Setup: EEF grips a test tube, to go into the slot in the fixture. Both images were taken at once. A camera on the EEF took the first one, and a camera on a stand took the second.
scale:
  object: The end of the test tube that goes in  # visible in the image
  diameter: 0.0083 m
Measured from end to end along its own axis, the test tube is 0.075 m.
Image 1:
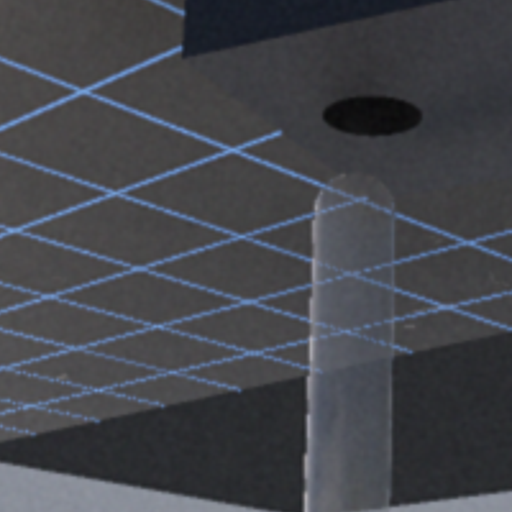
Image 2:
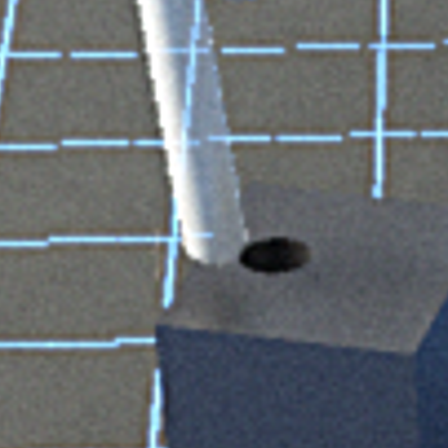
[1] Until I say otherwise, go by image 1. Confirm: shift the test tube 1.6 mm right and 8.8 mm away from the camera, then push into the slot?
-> Not yet. That move goes the wrong way. Swing the test tube's rear end 5° towards the camera, pivoting on its leading end. Move the test tube 1.6 mm right and 8.8 mm towards the camera. Then guide it straight in.
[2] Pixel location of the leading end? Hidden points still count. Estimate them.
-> (355, 174)
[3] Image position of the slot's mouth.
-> (372, 116)
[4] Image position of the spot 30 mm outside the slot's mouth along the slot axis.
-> (368, 415)
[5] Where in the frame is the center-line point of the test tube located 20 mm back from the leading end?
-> (350, 366)
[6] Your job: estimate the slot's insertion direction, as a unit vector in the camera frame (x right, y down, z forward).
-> [0.02, -0.94, 0.35]
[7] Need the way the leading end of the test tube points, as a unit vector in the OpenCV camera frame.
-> [0.03, -0.96, 0.26]
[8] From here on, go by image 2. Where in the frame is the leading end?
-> (219, 259)
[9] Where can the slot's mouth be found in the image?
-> (275, 255)
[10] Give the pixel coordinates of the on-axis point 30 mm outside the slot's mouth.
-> (259, 63)
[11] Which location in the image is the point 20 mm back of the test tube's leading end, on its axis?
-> (197, 136)
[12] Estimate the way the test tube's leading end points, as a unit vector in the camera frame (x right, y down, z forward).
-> [0.05, 0.78, 0.63]
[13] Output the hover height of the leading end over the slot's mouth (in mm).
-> 2.7
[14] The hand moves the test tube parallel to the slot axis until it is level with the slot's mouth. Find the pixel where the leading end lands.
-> (220, 277)
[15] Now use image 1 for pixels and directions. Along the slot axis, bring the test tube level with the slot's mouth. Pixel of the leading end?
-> (356, 150)
